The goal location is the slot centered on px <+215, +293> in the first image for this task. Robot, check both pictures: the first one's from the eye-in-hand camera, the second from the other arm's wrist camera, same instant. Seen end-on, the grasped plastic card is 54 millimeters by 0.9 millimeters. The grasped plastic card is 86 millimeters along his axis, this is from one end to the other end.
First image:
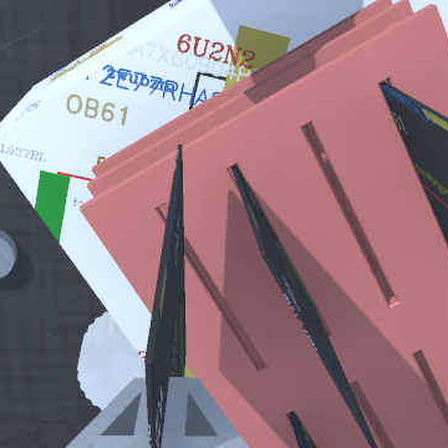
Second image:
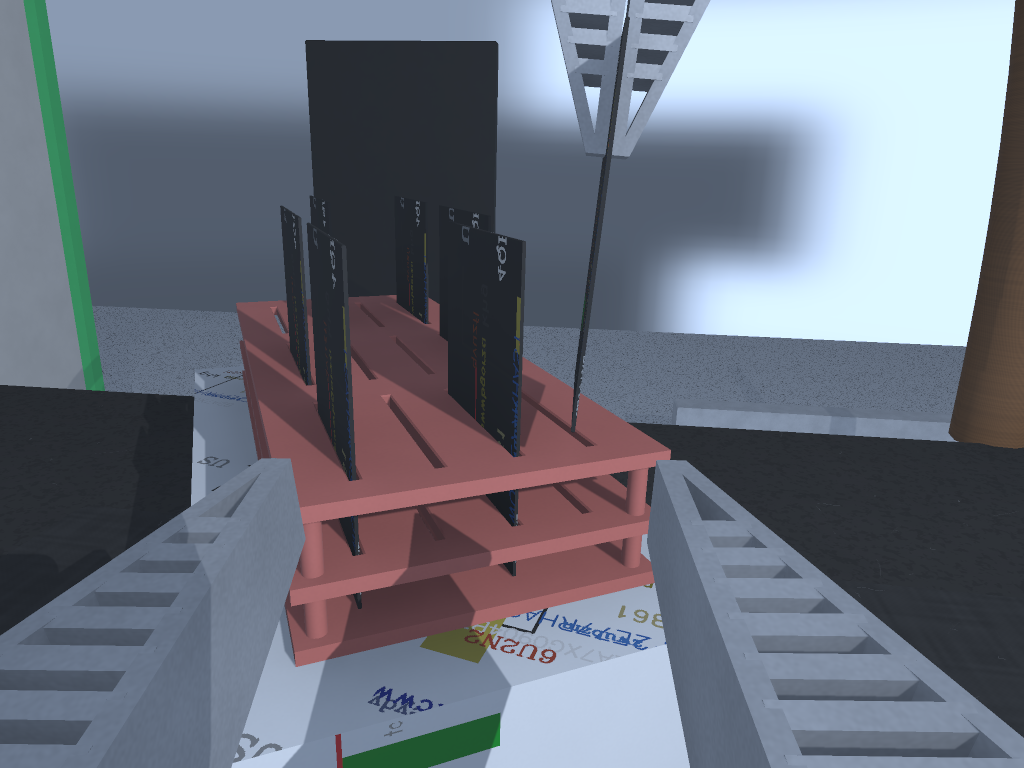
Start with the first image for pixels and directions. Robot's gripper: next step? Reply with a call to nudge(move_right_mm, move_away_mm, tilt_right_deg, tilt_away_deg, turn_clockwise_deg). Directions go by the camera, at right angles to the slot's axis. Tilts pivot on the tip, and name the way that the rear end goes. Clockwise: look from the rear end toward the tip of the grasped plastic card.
nudge(6.9, 16.3, 4, -1, -29)
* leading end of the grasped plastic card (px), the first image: [182, 254]
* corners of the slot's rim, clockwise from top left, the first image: [156, 209], [165, 204], [266, 367], [258, 371]
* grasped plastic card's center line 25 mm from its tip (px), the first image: [177, 305]
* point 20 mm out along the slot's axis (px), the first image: [221, 330]
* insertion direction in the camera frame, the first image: [-0.05, -0.45, 0.89]
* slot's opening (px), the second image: [544, 410]
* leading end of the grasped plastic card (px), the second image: [574, 398]
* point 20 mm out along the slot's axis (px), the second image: [547, 343]
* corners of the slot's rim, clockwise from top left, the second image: [504, 383], [511, 382], [595, 444], [587, 445]
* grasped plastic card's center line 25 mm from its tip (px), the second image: [587, 305]
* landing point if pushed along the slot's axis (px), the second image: [573, 431]
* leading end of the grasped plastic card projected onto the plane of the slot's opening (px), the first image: [181, 240]

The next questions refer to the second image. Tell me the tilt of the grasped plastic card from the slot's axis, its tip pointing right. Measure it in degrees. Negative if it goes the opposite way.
-4

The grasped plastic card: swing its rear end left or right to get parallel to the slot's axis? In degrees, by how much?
4° left

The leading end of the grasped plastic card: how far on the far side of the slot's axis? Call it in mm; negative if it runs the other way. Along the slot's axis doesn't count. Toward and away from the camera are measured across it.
-15.6

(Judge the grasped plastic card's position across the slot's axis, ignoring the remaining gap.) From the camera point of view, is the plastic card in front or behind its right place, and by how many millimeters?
In front, 15.6 mm
